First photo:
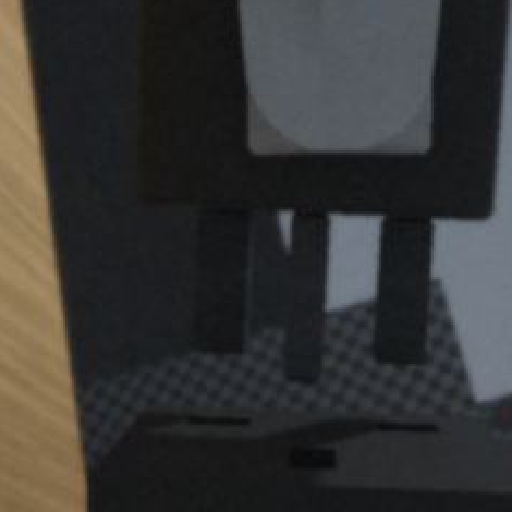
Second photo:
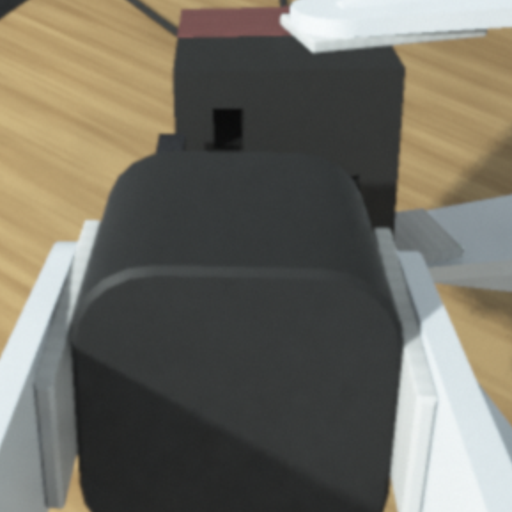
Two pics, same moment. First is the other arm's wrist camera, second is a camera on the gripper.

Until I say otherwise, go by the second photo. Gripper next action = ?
Shift the held plug 9.1 mm to the right. Then push it straight in.
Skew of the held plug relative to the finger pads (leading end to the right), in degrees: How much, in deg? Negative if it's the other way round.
-1
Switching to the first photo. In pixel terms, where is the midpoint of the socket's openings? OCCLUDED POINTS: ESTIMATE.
(312, 442)
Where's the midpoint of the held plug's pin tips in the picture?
(305, 368)
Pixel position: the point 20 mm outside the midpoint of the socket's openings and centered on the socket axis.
(319, 255)
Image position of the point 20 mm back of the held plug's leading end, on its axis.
(315, 191)
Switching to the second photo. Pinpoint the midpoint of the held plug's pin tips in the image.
(232, 215)
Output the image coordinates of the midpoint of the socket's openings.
(286, 189)
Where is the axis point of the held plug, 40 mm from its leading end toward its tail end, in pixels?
(234, 375)
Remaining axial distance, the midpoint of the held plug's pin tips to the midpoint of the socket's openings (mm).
6.7 mm
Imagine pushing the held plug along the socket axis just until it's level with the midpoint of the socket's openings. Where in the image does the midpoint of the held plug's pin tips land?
(232, 196)
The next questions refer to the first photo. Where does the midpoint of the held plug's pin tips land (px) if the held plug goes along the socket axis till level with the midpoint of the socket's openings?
(303, 424)
